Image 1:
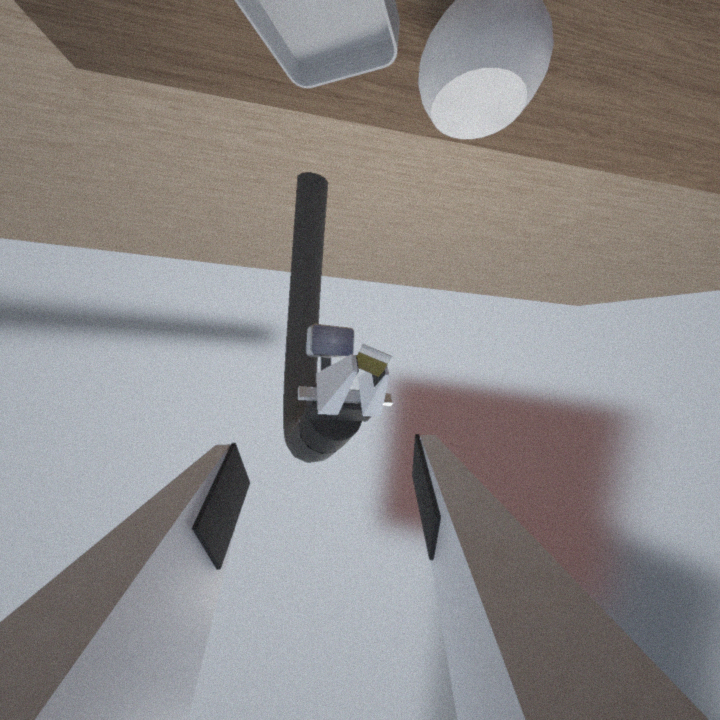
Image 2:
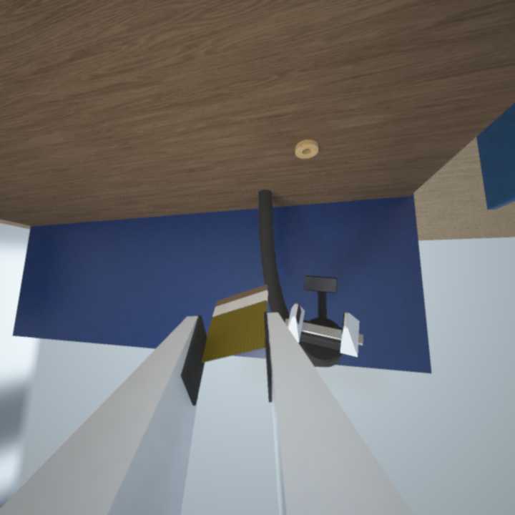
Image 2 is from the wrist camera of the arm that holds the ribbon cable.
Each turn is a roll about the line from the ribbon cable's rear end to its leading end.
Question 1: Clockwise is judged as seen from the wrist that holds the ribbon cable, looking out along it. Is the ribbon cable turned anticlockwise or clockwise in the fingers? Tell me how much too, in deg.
24° anticlockwise

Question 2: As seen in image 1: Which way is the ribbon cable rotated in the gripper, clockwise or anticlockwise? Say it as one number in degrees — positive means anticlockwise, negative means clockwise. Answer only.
-24

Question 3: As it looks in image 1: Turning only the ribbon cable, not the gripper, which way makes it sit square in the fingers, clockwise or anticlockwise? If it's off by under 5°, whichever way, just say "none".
Anticlockwise

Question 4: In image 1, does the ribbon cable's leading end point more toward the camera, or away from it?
Toward
